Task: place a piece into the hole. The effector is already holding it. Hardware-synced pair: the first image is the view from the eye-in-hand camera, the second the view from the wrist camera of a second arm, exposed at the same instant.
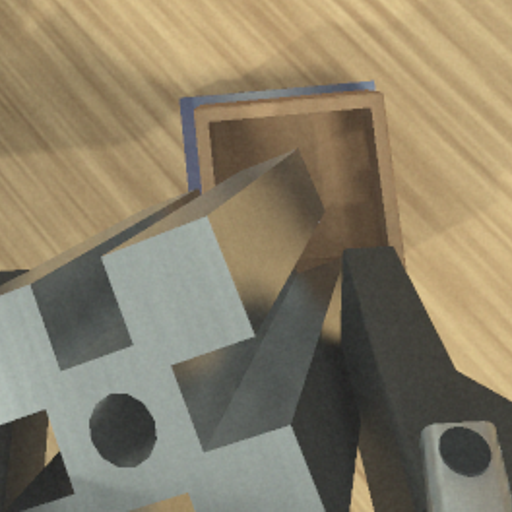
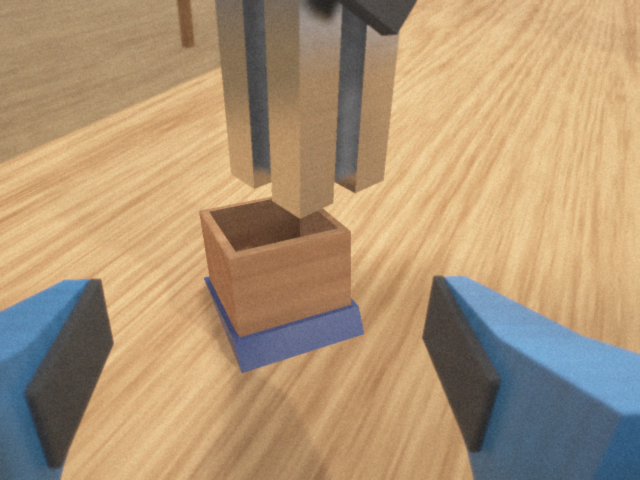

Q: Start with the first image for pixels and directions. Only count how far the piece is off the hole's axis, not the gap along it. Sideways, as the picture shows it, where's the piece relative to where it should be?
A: Too far left
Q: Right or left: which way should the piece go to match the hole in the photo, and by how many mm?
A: Right, 8.5 mm
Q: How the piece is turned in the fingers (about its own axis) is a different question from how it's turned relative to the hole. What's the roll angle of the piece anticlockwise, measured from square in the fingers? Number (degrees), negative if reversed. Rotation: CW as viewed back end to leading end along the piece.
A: +18
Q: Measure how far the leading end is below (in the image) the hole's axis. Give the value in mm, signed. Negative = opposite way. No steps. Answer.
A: +9.3
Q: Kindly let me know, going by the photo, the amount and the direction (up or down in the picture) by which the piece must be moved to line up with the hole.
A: Up, 9.3 mm
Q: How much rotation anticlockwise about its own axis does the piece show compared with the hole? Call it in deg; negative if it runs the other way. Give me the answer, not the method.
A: +17
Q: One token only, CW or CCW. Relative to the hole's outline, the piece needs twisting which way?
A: CW
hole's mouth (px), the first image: (298, 197)
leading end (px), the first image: (252, 263)
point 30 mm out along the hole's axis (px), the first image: (307, 223)
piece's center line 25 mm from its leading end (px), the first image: (225, 298)
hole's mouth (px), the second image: (270, 219)
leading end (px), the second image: (306, 177)
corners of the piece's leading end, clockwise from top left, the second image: (230, 174), (311, 145), (383, 180), (299, 218)
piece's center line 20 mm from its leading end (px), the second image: (307, 107)
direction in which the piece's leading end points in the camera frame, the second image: [-0.01, 0.82, 0.58]
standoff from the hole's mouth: 14.7 mm
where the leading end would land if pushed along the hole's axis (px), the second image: (308, 225)
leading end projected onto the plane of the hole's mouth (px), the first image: (253, 247)
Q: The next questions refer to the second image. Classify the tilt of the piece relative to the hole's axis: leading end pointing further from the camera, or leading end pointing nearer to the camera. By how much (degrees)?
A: 9° further
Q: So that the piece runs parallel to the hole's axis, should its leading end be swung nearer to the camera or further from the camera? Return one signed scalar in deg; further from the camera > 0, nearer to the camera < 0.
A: -9
